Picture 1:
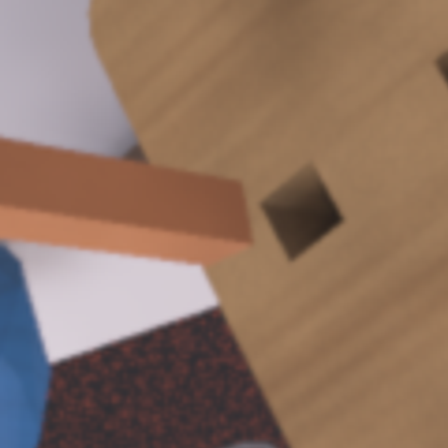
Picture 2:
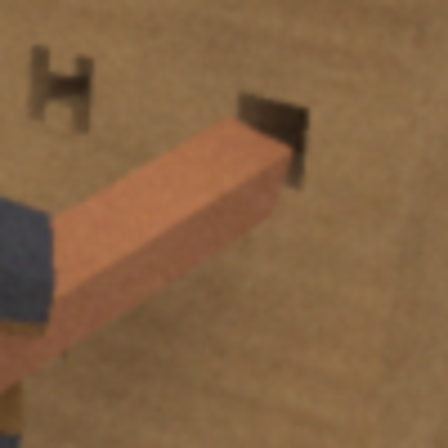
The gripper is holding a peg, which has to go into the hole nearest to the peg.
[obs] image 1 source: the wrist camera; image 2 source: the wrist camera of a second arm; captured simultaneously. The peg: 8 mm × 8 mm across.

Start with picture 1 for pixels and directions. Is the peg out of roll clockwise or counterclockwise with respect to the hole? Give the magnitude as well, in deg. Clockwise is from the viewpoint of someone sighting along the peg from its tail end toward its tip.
Clockwise, 16 degrees
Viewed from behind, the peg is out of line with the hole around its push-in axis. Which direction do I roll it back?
Counterclockwise
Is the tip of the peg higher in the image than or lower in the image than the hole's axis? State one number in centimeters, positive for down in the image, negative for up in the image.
0.30
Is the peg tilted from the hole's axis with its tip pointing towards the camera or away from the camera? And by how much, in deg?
Towards, 9 degrees
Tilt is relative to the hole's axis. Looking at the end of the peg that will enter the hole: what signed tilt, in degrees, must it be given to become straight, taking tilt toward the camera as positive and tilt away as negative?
-9°
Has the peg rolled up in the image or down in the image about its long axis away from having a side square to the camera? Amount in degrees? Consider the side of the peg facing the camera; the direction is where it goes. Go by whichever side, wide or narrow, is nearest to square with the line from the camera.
Up, 27 degrees
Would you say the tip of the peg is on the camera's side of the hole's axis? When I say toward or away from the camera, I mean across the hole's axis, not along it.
No
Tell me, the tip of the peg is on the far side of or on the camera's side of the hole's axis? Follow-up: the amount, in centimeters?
Far side, 0.31 cm
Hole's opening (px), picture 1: (300, 211)
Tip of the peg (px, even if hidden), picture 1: (227, 224)
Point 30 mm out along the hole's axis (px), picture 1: (142, 183)
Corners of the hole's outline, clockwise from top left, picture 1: (258, 203), (311, 159), (345, 220), (290, 263)
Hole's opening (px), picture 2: (270, 140)
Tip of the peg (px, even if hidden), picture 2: (252, 165)
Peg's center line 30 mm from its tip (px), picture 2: (104, 256)
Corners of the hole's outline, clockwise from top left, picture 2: (238, 91), (310, 108), (302, 191), (231, 172)
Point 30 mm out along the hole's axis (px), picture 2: (101, 191)
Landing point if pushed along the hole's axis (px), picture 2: (304, 149)
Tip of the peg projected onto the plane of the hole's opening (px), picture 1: (275, 232)
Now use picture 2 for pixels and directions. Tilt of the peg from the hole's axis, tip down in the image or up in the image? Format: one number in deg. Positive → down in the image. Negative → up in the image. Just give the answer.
-8
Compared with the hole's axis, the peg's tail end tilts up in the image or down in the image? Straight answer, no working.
Down
